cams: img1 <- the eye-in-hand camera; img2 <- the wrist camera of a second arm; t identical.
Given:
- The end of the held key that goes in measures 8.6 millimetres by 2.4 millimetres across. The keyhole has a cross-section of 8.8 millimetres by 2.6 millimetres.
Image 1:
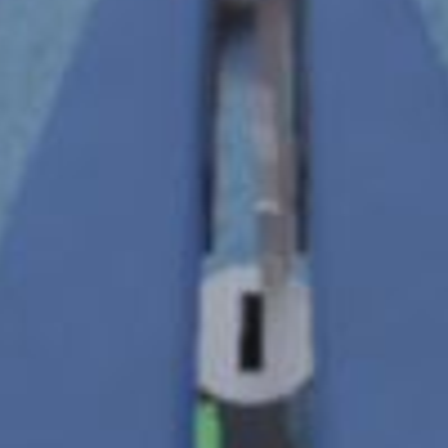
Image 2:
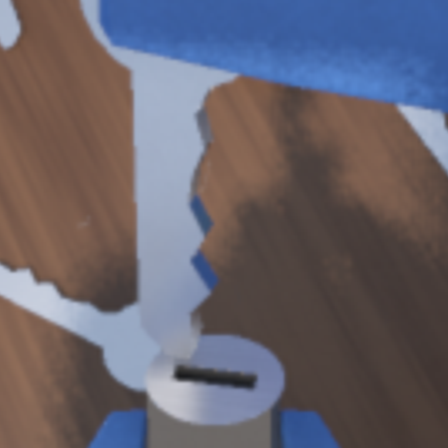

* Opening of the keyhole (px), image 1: x=251, y=331
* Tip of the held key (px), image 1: x=276, y=286
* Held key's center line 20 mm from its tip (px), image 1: x=268, y=148
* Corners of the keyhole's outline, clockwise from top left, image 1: x=239, y=291, x=264, y=291, x=265, y=373, x=238, y=373
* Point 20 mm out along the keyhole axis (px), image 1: x=251, y=188
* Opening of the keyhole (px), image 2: x=214, y=377
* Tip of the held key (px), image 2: x=181, y=350
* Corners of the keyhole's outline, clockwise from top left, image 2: x=176, y=364, x=258, y=374, x=254, y=390, x=171, y=380
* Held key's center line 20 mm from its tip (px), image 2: x=180, y=194
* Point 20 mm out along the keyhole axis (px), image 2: x=213, y=214
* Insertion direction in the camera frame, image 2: [0.01, 0.90, 0.43]
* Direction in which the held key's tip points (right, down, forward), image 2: [-0.01, 0.88, 0.47]
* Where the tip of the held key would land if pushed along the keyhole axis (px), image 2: x=181, y=358
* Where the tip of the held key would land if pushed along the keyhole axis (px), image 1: x=276, y=293
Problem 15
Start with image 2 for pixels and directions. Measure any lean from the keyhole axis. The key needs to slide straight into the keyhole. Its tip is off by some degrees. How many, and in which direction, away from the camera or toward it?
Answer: 3 degrees, away from the camera.
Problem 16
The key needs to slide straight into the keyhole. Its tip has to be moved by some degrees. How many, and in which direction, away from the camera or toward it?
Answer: 3 degrees, toward the camera.
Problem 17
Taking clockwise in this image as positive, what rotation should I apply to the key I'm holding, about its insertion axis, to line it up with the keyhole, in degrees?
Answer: -11°
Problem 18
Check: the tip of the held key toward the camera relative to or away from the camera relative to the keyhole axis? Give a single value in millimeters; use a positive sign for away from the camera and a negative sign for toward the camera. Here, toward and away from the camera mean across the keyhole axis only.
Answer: 3.3
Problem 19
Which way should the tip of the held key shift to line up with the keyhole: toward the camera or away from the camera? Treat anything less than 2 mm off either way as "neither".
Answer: Toward
